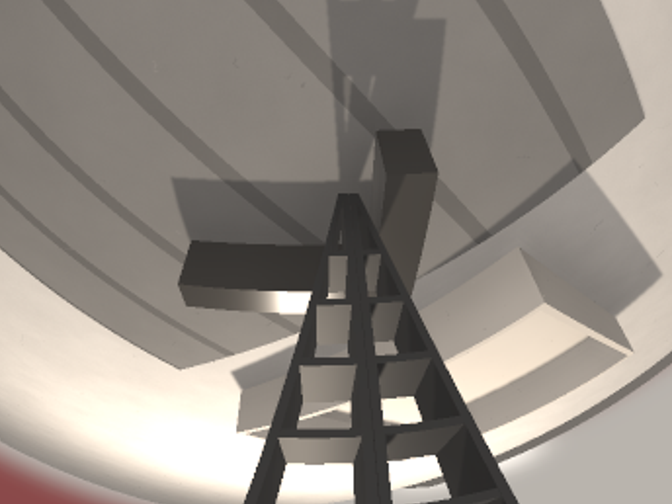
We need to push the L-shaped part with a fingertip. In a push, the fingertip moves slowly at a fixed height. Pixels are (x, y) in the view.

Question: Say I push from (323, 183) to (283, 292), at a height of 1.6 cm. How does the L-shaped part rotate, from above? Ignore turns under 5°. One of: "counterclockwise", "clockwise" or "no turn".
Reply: counterclockwise
